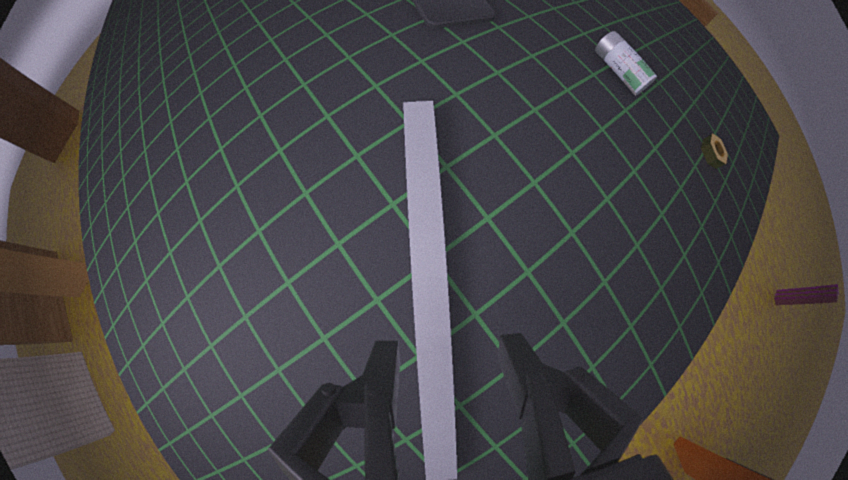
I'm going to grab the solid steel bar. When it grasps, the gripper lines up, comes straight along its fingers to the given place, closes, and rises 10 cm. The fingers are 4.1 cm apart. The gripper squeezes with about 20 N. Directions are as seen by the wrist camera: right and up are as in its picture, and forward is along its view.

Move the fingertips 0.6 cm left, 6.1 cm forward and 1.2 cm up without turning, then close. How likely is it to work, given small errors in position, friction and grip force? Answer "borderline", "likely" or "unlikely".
borderline

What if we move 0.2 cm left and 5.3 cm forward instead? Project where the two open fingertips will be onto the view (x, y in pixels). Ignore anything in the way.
(403, 319) and (474, 316)

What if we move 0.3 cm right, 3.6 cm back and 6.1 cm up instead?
(398, 182) and (543, 181)
